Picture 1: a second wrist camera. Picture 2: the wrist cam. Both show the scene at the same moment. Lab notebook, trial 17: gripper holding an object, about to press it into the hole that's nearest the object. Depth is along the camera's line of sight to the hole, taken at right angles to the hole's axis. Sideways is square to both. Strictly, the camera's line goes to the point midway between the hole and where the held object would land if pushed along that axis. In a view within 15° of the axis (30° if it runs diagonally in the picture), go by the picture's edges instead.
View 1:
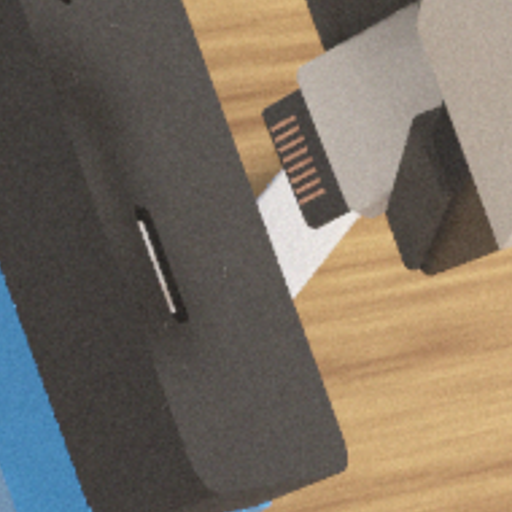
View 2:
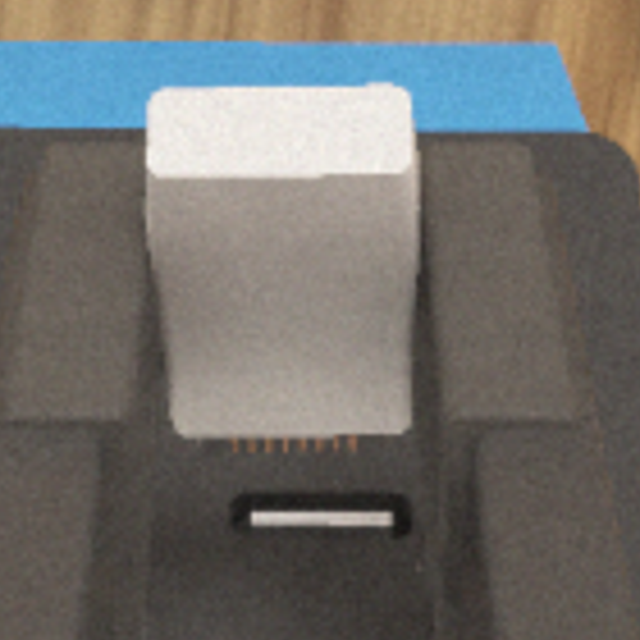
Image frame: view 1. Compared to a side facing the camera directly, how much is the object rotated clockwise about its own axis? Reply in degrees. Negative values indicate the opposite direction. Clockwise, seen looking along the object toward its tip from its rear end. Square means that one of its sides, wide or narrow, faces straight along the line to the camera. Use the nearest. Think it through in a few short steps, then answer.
Across its tip, its midline runs from [264, 110] to [312, 230]
Square to the camera, that would run from [258, 110] to [317, 229]
So it's rolled about 17° clockwise
=> 17
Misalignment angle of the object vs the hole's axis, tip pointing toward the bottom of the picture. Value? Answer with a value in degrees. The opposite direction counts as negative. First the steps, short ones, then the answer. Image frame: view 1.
Tip at [288, 170]
20 mm back along its center line: [428, 94]
If it were straight, that would be at [427, 97]
The difference has a component of 2.6 px toward the top of the picture
At about 8.5 px/mm, that's 2.6 / 8.5 = 0.3 mm
Its rear end leans asin(0.3 / 20) = 1° that way, so its tip points toward the bottom of the picture
=> 1
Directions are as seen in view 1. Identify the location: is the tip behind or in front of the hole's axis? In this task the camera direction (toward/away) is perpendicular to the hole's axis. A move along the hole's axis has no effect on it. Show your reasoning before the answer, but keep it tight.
View 1: tip at [288, 170], hole at [161, 264]
View 2: tip at [294, 432], hole at [321, 514]
Let g be the gap along the axis, d the offset away from view 1's camera, and s the offset downward in view 1
s ≈ -3.2 mm
In view 1 it looks 19.9 mm out along the axis: 0.91 g + 0.41 d = 19.9
In view 2 it looks 6.8 mm out along the axis: 0.41 g + 0.87 d + 0.28 s = 6.8
Solving: g = 22.7 mm, d = -1.9 mm
=> in front
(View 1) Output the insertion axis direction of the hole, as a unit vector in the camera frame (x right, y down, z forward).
[-0.85, 0.32, 0.43]
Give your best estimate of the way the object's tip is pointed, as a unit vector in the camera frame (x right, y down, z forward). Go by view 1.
[-0.85, 0.35, 0.39]
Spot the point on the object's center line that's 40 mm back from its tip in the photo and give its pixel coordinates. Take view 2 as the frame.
[281, 165]
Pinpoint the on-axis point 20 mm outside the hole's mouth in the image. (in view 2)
[324, 419]
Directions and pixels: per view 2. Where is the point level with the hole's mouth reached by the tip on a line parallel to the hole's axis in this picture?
[293, 539]
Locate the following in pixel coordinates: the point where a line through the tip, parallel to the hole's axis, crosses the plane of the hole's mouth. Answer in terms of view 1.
[146, 245]
